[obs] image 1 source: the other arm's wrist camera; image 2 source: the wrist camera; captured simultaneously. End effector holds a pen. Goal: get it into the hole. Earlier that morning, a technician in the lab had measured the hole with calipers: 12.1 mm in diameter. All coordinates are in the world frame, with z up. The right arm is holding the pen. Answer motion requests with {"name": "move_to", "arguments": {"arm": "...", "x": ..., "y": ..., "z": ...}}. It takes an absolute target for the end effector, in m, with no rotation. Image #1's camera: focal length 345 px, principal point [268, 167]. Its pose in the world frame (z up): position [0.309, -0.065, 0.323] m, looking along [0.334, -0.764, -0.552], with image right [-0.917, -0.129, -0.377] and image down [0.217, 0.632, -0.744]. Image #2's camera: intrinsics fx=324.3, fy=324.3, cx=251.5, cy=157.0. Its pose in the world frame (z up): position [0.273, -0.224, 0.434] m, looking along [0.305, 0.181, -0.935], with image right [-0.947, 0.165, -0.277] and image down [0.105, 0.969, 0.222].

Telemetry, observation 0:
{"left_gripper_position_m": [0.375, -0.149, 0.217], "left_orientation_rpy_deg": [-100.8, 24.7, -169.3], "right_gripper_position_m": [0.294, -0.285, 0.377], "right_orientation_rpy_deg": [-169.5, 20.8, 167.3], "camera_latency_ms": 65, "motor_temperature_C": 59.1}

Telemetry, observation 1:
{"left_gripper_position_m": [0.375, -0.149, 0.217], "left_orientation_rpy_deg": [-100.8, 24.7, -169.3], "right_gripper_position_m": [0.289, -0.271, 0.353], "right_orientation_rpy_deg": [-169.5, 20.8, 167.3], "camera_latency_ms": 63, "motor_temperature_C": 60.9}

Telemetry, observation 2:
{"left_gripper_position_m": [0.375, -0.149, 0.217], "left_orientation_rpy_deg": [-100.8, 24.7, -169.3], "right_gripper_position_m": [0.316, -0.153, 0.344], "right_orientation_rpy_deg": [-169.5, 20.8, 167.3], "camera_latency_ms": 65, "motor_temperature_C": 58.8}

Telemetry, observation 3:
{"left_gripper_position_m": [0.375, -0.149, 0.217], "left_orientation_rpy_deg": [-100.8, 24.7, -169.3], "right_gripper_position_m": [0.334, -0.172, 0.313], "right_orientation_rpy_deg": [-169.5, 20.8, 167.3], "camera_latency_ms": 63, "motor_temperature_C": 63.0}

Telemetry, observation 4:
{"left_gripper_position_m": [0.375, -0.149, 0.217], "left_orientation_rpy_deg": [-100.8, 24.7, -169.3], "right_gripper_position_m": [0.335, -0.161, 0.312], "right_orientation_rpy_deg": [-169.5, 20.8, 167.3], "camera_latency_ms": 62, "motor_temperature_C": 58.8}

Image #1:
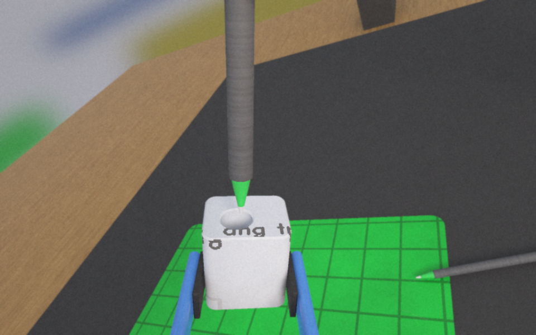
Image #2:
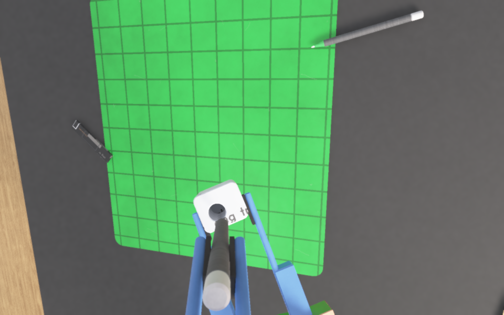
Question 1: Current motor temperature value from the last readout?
58.8 C
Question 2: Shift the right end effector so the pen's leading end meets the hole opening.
{"name": "move_to", "arguments": {"arm": "right", "x": 0.340, "y": -0.165, "z": 0.307}}
